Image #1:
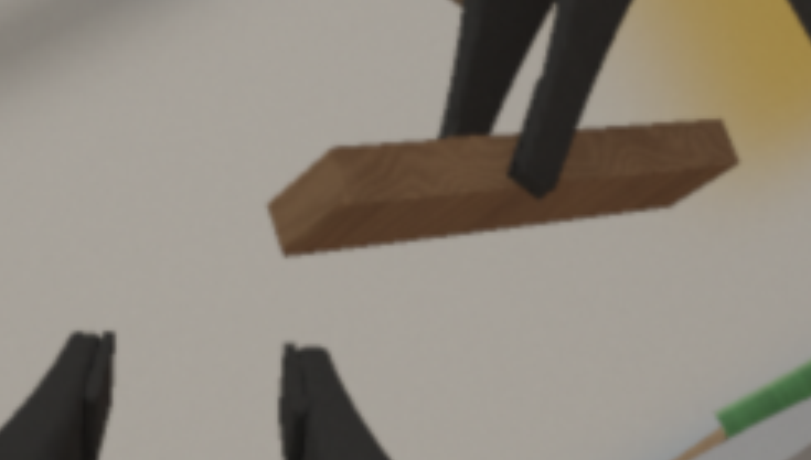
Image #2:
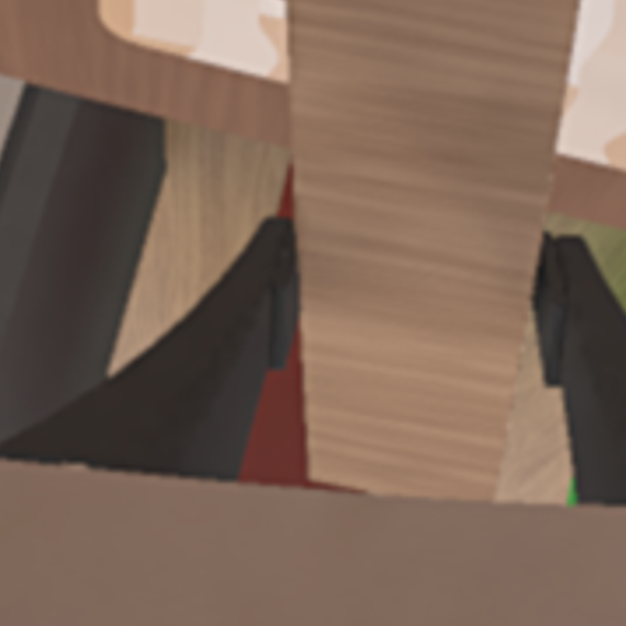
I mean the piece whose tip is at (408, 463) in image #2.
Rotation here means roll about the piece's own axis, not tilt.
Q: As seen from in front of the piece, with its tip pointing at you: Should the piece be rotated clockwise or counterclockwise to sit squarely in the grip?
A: Clockwise
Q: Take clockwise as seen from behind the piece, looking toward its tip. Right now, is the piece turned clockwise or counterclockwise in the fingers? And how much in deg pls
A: 8.2° clockwise
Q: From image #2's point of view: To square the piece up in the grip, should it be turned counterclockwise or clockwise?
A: Counterclockwise
